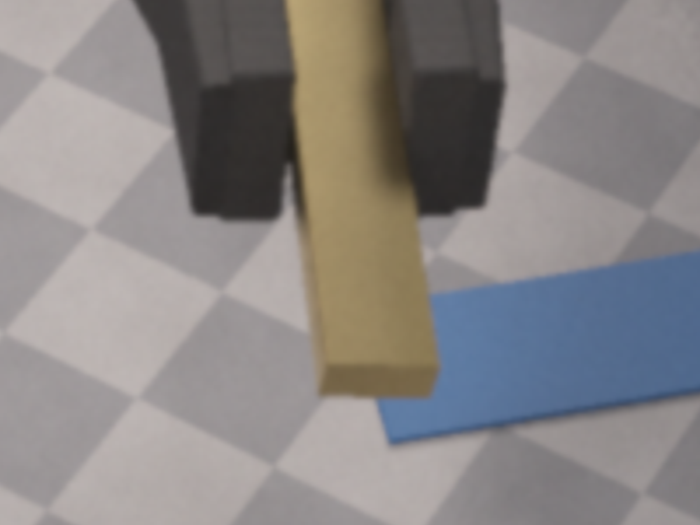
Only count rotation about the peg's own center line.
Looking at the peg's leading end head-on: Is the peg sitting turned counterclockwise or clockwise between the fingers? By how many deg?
5° clockwise
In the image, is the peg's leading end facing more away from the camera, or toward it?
toward
